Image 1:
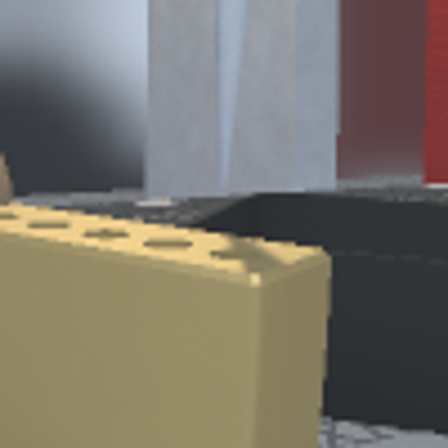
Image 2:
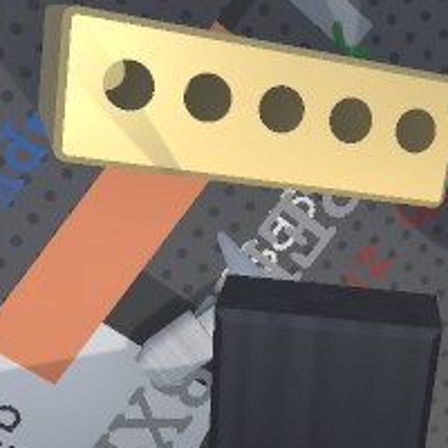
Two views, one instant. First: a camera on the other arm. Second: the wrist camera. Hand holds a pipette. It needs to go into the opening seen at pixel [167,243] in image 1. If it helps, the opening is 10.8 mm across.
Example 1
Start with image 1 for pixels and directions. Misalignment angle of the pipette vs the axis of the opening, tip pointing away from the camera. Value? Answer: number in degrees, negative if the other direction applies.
-6
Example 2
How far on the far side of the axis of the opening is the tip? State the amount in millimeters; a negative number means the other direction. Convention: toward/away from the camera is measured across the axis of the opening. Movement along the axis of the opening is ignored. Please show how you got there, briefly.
Tip at [222, 188], opening at [167, 243]
Gap along the axis ≈ 8.3 mm
Pushed straight in, it lands at [221, 222]
Its miss has a component of 22.7 px further from the camera
Scale that way ≈ 0.84 px/mm
Offset = 22.7 / 0.84 = 27.0 mm
=> 27.0
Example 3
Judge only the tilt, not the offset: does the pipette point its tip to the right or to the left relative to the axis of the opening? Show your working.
Tip at [222, 188]
30 mm back along its center line: [229, 62]
If it were straight, that would be at [223, 61]
The difference has a component of 6.3 px to the right
At about 4.21 px/mm, that's 6.3 / 4.21 = 1.5 mm
Its rear end leans asin(1.5 / 30) = 3° that way, so its tip points to the left
=> left
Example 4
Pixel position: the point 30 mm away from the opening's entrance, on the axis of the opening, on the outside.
[169, 103]
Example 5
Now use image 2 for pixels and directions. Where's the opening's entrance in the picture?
[207, 97]
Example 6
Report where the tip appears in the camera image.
[221, 236]
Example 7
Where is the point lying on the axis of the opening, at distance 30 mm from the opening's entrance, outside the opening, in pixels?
[237, 111]
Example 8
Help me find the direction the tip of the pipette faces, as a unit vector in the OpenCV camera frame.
[-0.37, -0.42, 0.83]
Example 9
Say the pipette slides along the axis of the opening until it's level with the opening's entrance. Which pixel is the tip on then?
[214, 228]
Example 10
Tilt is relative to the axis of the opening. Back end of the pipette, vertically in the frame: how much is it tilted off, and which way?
6°, down
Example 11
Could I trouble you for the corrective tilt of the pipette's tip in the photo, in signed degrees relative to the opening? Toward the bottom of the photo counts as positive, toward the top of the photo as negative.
+6°
